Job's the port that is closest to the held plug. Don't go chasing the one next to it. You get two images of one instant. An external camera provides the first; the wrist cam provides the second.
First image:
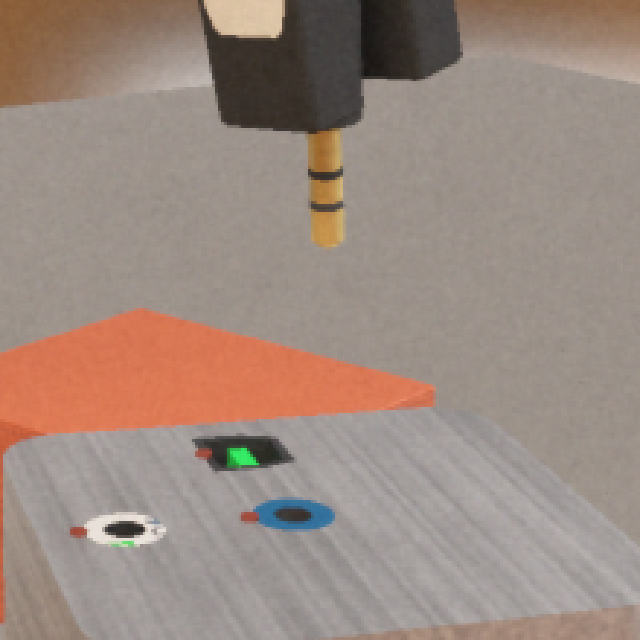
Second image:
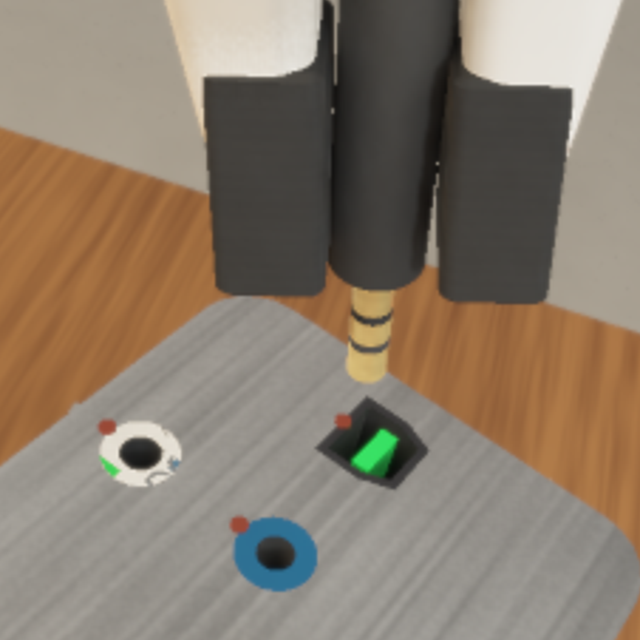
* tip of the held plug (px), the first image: [328, 243]
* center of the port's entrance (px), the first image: [293, 514]
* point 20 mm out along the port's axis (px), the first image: [300, 339]
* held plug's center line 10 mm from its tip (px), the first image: [325, 154]
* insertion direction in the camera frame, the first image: [-0.04, 0.96, 0.29]
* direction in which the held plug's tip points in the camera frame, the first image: [0.04, 0.90, 0.43]
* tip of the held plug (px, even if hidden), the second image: [366, 371]
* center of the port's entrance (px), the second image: [275, 553]
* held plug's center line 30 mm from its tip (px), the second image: [390, 92]
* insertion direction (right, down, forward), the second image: [-0.22, 0.73, 0.64]
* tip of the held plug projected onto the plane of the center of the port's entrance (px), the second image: [305, 563]
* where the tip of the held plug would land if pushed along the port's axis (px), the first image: [317, 508]

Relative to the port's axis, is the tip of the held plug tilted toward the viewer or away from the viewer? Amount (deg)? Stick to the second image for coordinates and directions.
away, 4°

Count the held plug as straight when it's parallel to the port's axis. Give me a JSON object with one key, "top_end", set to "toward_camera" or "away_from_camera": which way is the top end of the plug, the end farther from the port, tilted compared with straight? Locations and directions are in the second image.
{"top_end": "toward_camera"}

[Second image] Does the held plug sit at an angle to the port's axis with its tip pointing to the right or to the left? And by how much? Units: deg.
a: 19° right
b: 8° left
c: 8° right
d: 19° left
c

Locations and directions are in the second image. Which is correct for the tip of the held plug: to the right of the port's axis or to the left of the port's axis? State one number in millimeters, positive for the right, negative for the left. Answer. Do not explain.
3.3

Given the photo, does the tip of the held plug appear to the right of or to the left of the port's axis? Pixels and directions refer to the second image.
right

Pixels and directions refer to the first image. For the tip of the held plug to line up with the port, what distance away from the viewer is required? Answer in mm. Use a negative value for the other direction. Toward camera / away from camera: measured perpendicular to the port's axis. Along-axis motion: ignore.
-2.0

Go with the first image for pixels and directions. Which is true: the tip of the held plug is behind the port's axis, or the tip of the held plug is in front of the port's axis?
behind
